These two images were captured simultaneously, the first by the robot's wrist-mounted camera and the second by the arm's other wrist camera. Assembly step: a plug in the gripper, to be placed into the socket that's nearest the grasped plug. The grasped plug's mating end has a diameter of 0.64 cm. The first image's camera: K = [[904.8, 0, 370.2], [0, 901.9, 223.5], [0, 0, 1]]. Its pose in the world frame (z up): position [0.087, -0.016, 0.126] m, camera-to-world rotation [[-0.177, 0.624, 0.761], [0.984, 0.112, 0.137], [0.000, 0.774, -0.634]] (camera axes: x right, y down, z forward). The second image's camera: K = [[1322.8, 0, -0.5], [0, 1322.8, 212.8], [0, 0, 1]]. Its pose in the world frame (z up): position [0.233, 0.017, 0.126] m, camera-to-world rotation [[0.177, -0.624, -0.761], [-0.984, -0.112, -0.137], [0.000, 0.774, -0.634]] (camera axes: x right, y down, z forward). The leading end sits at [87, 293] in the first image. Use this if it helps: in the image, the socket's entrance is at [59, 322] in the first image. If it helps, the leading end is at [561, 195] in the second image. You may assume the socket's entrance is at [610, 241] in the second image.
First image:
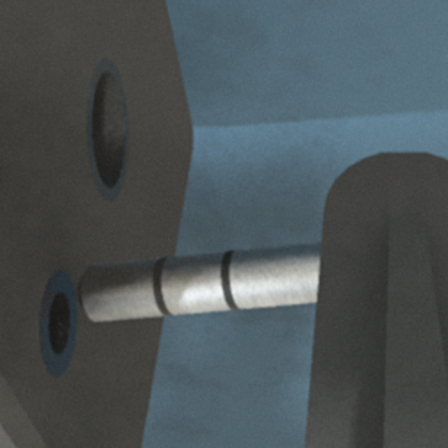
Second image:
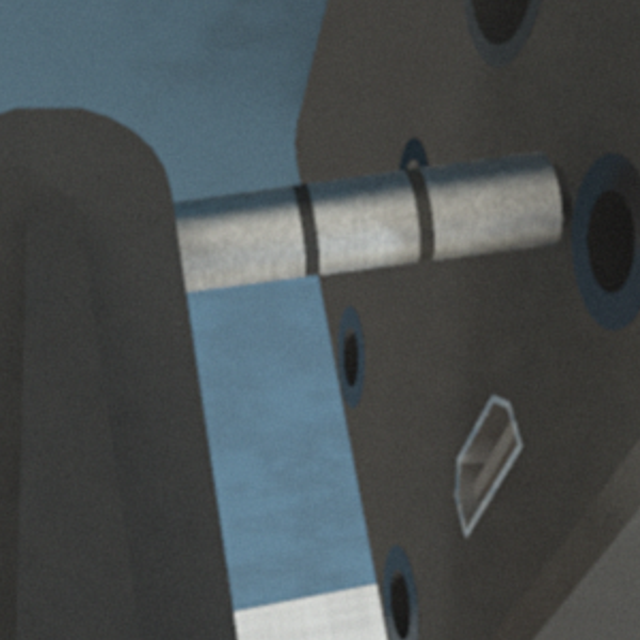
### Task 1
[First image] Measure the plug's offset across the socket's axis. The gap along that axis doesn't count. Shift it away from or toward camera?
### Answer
Toward
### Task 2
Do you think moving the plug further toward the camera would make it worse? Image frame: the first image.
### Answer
No
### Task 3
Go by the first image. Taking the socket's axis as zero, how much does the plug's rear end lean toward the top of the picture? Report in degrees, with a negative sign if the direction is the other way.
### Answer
5
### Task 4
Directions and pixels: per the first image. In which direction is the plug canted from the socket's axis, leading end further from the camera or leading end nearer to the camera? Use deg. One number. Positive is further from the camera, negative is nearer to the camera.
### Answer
10
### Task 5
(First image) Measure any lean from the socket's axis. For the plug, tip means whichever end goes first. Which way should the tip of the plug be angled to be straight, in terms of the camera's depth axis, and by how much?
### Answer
Toward the camera, 10°
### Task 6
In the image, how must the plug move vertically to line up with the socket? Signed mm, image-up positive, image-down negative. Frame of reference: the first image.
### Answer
-3 mm
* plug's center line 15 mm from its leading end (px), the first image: [217, 281]
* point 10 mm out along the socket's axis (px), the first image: [152, 322]
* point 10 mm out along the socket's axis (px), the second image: [457, 241]
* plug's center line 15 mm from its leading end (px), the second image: [334, 226]
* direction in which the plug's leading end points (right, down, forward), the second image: [0.98, -0.14, -0.13]
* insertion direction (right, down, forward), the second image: [1.00, 0.00, 0.00]
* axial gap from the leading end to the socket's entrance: 2 mm
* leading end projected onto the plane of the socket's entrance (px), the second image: [594, 195]
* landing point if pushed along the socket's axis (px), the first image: [67, 293]
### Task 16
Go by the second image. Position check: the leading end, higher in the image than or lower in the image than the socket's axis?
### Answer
higher
